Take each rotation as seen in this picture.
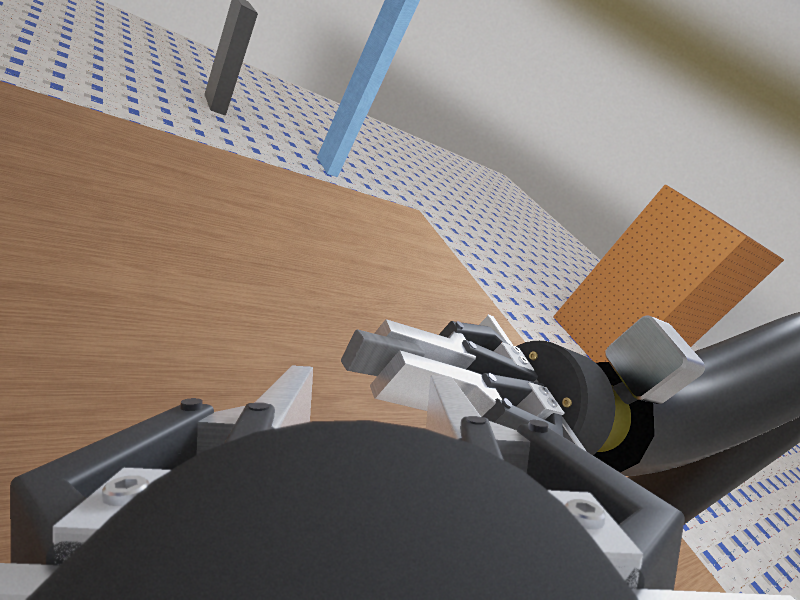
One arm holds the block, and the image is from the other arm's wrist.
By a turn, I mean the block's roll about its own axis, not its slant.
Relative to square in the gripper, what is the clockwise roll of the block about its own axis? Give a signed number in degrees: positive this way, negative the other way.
-15
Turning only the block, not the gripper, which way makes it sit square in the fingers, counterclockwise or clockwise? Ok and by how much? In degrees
clockwise, 15°
